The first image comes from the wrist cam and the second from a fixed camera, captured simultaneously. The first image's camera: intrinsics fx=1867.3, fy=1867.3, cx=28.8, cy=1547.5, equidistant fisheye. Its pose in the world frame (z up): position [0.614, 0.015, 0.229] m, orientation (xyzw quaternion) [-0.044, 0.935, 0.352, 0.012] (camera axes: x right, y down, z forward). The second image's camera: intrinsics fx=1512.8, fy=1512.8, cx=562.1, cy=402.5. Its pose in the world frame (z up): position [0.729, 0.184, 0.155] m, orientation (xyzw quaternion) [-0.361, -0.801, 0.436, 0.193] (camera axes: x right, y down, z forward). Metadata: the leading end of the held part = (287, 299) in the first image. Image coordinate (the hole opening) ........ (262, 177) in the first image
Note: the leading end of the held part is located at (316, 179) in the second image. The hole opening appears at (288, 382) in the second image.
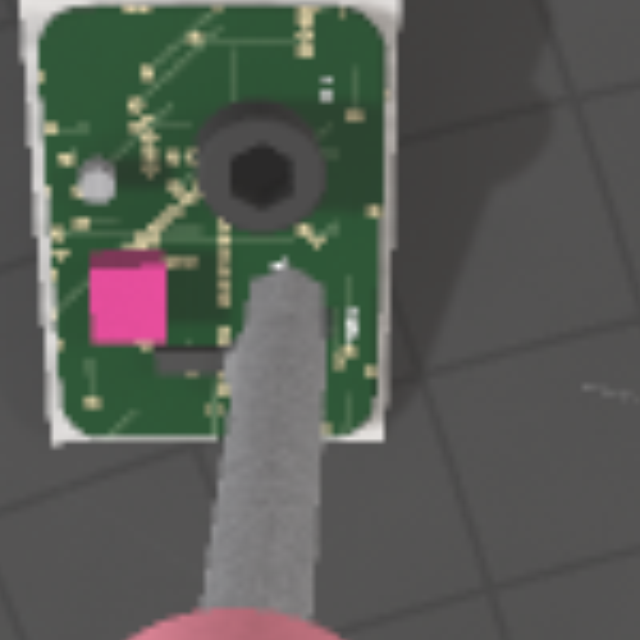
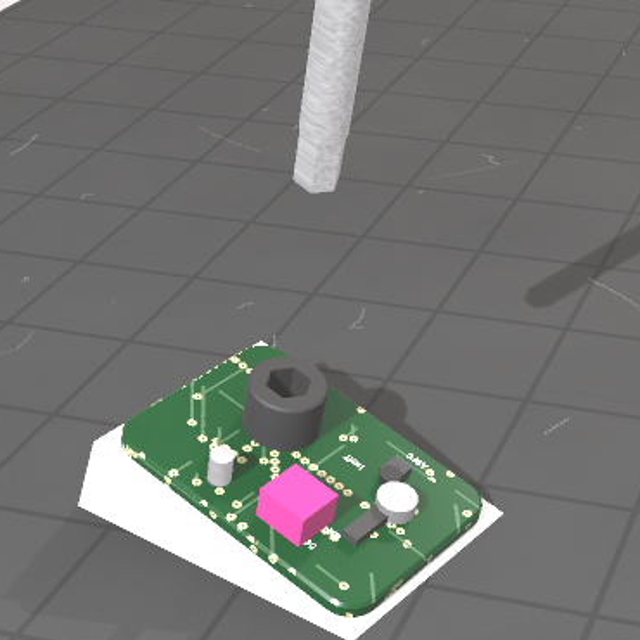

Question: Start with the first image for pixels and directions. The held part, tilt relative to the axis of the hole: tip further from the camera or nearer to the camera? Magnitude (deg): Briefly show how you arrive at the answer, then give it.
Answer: Tip at (287, 299)
50 mm back along its center line: (256, 610)
If it were straight, that would be at (345, 560)
The difference has a component of 37.0 px further from the camera
At about 13.51 px/mm, that's 37.0 / 13.51 = 2.7 mm
Its back end leans asin(2.7 / 50) = 3° that way, so its tip points nearer to the camera
So: 3° nearer

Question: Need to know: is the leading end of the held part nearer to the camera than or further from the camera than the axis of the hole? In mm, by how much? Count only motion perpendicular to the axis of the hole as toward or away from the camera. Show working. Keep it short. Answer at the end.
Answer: The first image: tip at (287, 299), hole at (262, 177)
The second image: tip at (316, 179), hole at (288, 382)
Let g be the gap along the axis, d the offset away from the first image's camera, and s the offset to the right in the first image
s ≈ -0.5 mm
In the first image it looks 11.0 mm out along the axis: 0.28 g + 0.96 d = 11.0
In the second image it looks 30.0 mm out along the axis: 0.73 g - 0.28 d + 0.62 s = 30.0
Solving: g = 41.3 mm, d = -0.6 mm
So: 0.6 mm nearer

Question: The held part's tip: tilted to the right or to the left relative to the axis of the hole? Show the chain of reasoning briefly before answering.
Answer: Tip at (287, 299)
50 mm back along its center line: (256, 610)
If it were straight, that would be at (345, 560)
The difference has a component of 98.2 px to the left
At about 15.83 px/mm, that's 98.2 / 15.83 = 6.2 mm
Its back end leans asin(6.2 / 50) = 7° that way, so its tip points to the right
So: right
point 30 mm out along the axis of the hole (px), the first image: (284, 263)
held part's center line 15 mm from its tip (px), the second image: (328, 101)
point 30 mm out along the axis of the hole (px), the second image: (311, 239)
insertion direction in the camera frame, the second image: [-0.23, 0.71, 0.66]
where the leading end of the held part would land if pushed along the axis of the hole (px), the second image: (284, 382)
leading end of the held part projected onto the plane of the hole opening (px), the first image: (256, 173)

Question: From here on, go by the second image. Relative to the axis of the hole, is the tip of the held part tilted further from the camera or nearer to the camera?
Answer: further

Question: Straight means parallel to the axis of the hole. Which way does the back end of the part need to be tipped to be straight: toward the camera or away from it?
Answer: The back end needs to be tipped away from the camera.
